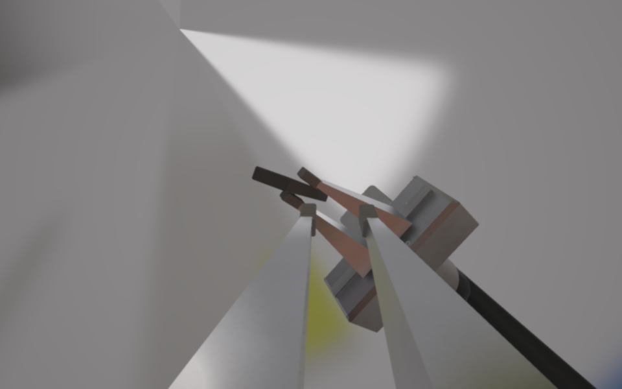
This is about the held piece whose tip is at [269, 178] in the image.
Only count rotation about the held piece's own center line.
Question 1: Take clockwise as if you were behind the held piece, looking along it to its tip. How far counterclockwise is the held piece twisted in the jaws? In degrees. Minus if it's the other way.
-21

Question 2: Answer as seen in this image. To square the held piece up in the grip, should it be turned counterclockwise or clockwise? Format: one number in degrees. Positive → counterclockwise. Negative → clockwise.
-21

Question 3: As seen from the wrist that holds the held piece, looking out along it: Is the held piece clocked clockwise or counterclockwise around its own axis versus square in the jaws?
clockwise

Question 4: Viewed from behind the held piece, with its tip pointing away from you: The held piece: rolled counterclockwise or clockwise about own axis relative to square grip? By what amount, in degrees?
clockwise, 21 degrees
